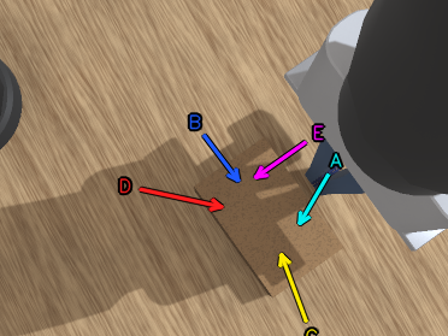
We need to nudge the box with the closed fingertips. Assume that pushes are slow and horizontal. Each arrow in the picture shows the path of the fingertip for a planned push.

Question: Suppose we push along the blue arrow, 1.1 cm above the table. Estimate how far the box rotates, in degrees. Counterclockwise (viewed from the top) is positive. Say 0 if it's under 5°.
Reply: 0

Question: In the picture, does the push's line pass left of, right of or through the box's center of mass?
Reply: Through it

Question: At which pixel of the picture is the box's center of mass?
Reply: (265, 218)

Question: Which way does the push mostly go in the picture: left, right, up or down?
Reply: down

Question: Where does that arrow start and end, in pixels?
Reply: From (204, 135) to (238, 180)
